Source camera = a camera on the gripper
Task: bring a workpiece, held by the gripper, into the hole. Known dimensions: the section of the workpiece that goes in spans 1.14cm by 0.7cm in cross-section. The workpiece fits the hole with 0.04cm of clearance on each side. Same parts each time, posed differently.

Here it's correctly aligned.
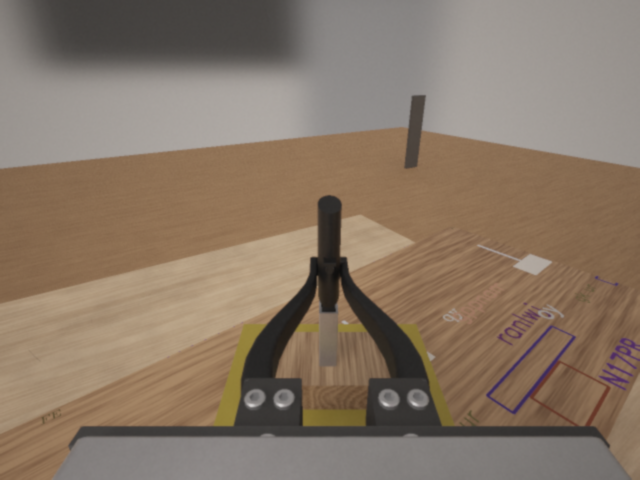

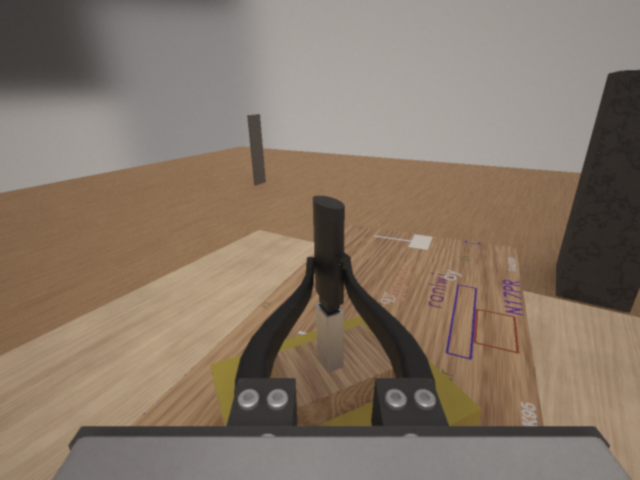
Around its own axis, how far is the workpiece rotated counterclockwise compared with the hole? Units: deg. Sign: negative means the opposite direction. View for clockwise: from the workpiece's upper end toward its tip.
0.0
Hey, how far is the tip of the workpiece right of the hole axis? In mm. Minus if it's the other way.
0.0
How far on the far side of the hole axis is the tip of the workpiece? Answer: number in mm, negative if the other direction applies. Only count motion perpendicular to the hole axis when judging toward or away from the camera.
0.2
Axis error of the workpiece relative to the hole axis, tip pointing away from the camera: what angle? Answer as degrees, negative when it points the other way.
-0.4
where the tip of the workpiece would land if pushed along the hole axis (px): [329, 307]
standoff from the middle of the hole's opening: 1.4 mm

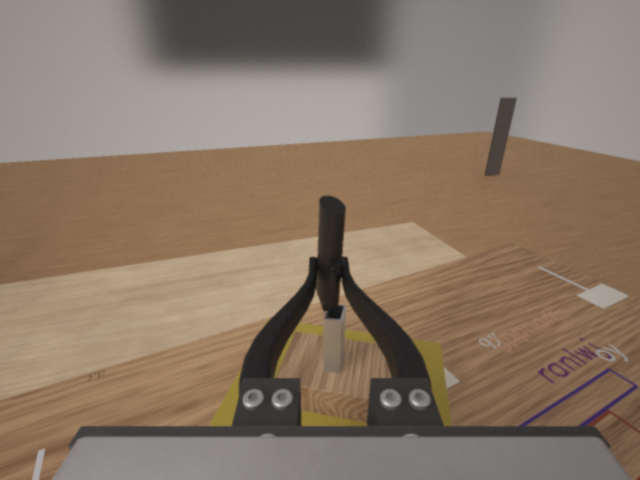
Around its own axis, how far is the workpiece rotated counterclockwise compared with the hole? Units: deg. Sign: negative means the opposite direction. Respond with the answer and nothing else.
24.3
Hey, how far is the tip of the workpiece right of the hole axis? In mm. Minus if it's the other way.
-4.6
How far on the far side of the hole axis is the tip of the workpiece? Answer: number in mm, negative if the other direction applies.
1.5
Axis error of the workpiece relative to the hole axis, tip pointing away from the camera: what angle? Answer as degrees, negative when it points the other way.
0.6
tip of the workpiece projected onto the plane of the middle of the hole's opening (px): [326, 309]
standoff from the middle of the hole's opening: 3.4 mm

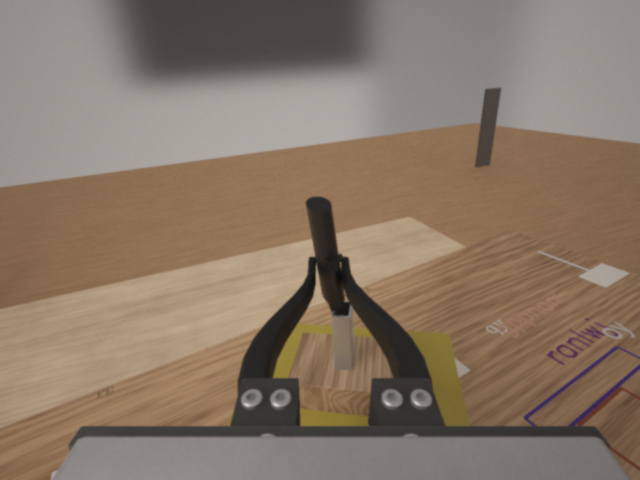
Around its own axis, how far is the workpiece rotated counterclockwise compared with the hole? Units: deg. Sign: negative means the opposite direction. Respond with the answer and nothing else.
23.1
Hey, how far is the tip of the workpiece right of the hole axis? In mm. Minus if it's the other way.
-4.2
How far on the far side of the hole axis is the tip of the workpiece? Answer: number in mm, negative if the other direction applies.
0.8
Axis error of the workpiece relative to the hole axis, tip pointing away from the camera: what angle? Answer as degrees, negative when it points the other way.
-0.5
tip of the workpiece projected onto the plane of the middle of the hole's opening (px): [334, 307]
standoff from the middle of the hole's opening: 2.2 mm
